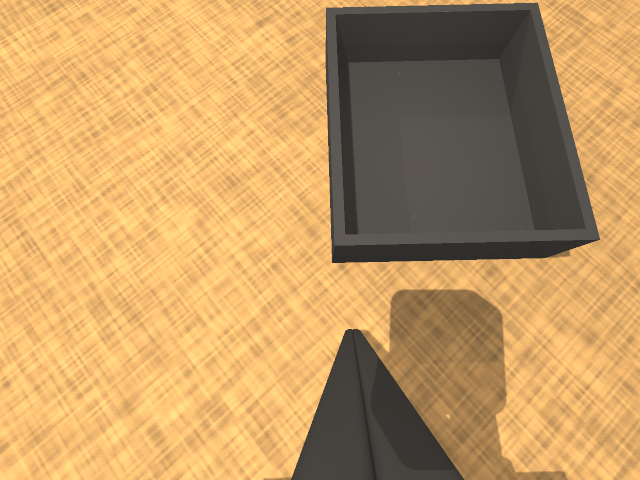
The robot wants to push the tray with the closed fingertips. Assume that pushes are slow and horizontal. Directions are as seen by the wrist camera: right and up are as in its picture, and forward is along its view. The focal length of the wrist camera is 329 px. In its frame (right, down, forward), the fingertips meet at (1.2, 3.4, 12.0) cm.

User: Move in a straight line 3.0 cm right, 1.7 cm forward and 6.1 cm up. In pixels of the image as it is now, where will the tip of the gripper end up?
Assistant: (421, 174)

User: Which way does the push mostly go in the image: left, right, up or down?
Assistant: up

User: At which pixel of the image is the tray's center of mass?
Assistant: (431, 138)

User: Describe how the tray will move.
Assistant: It slides along with almost no turn.
